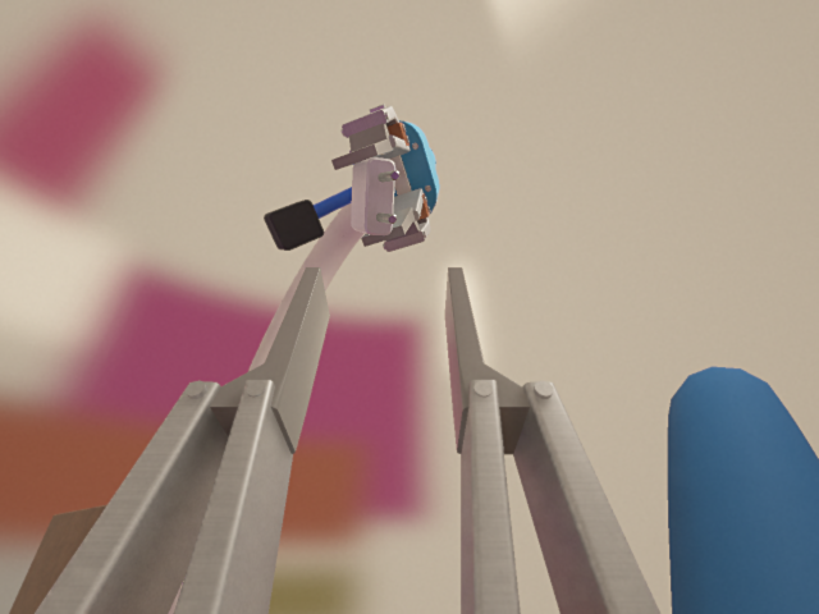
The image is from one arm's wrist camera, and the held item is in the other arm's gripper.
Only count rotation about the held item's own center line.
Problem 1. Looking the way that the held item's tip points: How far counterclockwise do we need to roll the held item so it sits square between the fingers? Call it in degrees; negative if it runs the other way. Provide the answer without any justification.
-24
